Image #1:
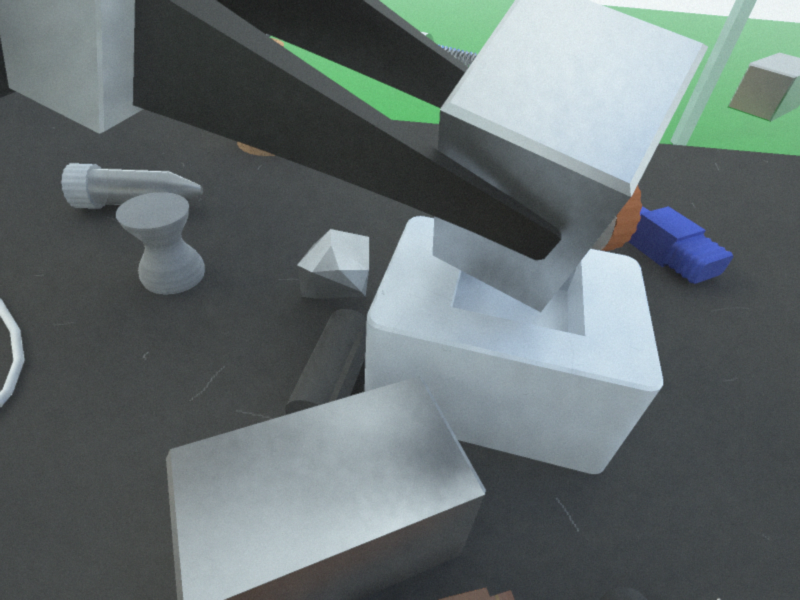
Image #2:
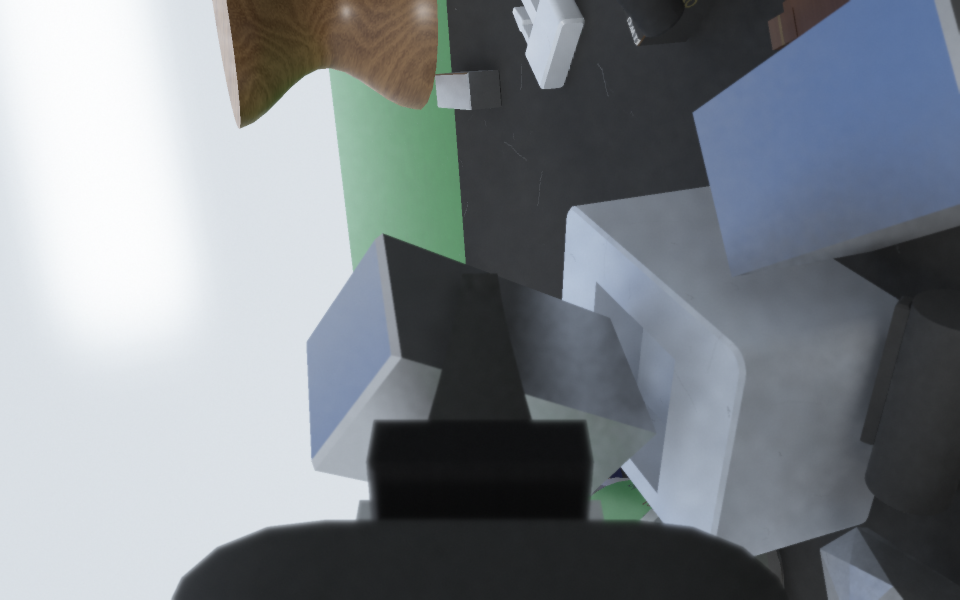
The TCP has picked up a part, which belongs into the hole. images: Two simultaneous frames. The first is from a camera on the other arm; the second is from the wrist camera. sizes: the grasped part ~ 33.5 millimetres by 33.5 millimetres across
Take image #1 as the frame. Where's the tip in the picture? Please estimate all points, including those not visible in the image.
[512, 237]
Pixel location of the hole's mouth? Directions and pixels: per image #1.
[520, 279]
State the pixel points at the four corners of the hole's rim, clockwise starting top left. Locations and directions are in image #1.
[468, 234], [581, 256], [585, 336], [450, 306]
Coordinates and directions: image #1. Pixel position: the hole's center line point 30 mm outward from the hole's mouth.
[548, 189]
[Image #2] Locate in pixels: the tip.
[589, 419]
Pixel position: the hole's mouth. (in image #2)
[625, 384]
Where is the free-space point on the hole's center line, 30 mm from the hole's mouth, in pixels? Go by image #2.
[506, 410]
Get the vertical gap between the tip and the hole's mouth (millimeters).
11.8 mm
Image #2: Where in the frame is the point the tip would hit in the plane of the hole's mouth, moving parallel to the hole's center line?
[635, 409]
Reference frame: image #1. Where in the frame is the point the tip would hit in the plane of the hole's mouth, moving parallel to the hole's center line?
[503, 269]
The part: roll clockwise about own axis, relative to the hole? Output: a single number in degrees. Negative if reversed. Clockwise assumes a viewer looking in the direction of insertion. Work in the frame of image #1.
17
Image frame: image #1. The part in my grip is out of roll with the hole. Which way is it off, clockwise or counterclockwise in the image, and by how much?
Clockwise, by 17°.
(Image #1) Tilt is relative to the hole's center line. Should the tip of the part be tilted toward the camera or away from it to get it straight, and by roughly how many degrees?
Toward the camera, 29°
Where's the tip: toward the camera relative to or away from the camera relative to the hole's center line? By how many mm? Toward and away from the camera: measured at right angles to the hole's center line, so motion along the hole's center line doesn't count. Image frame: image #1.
away, 2.8 mm
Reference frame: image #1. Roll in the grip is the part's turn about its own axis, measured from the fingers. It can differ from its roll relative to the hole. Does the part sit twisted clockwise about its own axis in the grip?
yes
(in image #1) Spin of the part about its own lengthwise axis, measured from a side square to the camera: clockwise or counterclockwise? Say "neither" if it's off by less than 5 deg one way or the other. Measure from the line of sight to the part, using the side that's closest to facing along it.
clockwise
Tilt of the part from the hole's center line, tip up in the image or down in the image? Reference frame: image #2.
down
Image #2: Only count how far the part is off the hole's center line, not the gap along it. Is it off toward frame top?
No
